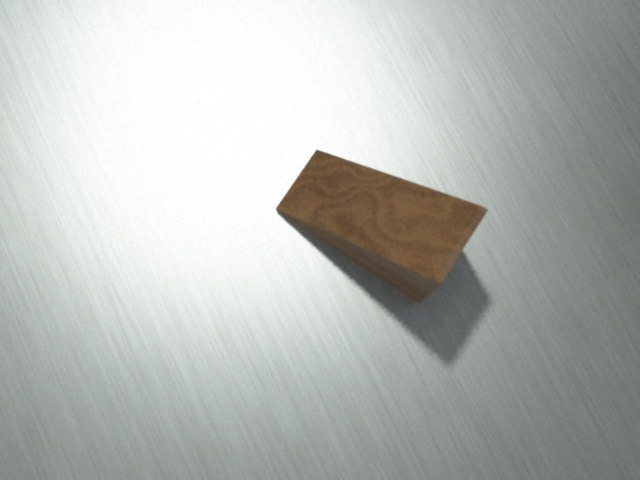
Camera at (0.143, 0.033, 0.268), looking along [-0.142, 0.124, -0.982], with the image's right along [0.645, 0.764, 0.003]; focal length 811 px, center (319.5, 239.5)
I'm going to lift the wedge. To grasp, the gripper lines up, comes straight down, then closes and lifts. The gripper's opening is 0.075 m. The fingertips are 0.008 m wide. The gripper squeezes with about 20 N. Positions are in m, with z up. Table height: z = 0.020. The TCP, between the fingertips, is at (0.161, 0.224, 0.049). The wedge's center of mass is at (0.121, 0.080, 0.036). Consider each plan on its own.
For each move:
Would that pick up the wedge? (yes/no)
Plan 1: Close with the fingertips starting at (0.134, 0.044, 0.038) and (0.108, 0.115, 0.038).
yes
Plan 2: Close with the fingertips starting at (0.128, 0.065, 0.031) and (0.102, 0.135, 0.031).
yes
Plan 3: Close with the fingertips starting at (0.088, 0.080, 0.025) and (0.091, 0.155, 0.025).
no
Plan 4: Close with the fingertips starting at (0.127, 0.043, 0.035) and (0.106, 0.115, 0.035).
yes
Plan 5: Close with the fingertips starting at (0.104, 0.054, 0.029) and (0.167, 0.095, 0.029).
no
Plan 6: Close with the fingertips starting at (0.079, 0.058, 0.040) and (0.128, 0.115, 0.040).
no
